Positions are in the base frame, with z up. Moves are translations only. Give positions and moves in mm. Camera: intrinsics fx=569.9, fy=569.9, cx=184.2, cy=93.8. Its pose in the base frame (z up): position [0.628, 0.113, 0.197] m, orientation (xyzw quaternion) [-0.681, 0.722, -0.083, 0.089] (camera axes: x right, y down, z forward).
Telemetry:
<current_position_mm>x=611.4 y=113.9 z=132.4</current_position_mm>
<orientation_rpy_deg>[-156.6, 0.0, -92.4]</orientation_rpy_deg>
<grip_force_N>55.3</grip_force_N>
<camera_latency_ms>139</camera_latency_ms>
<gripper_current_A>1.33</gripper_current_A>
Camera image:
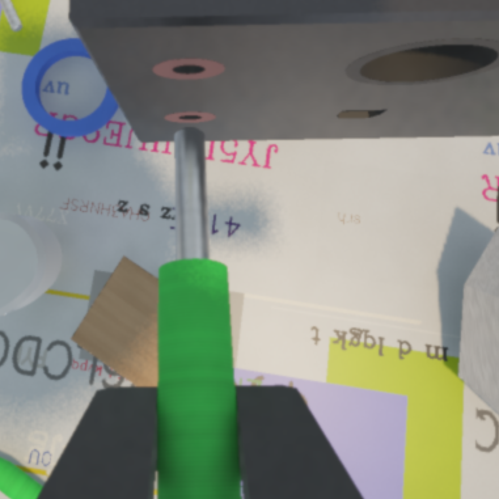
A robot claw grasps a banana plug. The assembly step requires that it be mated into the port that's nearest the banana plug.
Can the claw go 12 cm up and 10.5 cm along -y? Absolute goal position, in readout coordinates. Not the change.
x=611.4 y=8.9 z=252.4
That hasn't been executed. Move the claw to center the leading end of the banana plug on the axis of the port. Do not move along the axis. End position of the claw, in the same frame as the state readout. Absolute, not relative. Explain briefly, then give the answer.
Now at x=611.4 y=113.9 z=132.4
Move by x=0.0 y=0.0 z=-2.1
x: 611.4 + 0.0 = 611.4
y: 113.9 + 0.0 = 113.9
z: 132.4 - 2.1 = 130.3
=> x=611.4 y=113.9 z=130.3
